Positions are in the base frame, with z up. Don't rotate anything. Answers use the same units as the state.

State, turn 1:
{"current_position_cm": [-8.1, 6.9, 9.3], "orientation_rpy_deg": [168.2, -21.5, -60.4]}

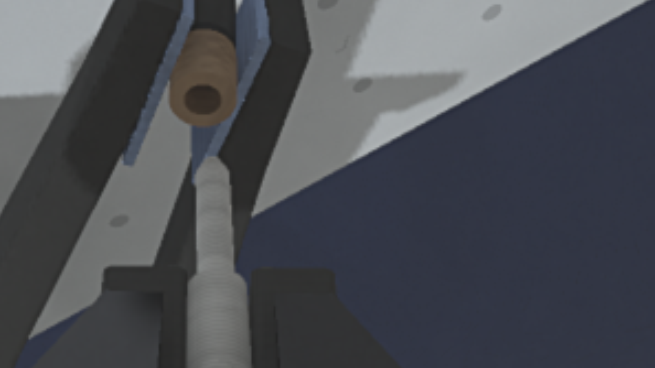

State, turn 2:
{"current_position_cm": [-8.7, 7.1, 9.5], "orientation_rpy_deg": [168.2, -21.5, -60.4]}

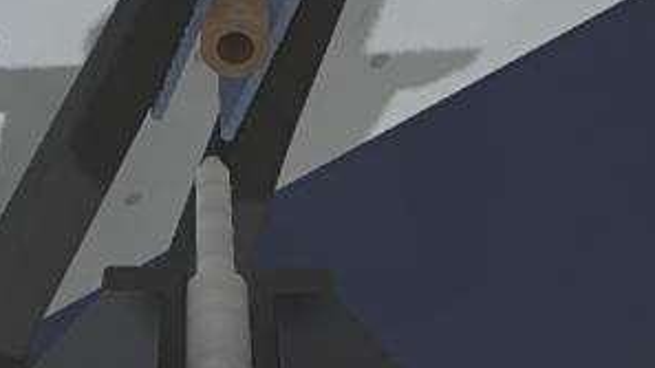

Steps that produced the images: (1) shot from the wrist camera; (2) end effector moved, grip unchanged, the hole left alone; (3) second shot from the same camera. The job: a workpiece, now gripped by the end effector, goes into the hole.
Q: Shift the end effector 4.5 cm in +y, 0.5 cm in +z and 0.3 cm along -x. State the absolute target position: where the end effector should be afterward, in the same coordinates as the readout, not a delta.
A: [-9.0, 11.6, 10.0]

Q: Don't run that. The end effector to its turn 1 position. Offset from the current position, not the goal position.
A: [0.6, -0.2, -0.2]

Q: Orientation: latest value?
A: [168.2, -21.5, -60.4]
